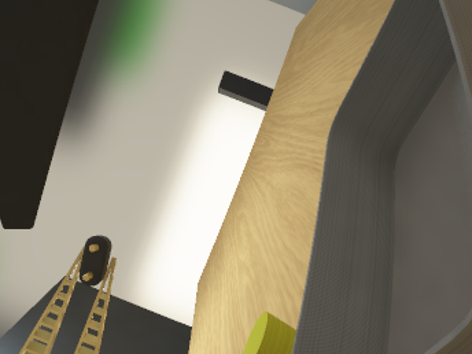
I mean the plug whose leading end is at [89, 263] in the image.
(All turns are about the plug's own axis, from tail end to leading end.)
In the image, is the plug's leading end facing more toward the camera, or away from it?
Toward

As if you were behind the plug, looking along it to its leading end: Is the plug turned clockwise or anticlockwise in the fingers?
Clockwise

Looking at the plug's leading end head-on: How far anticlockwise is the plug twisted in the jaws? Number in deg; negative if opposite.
9.1
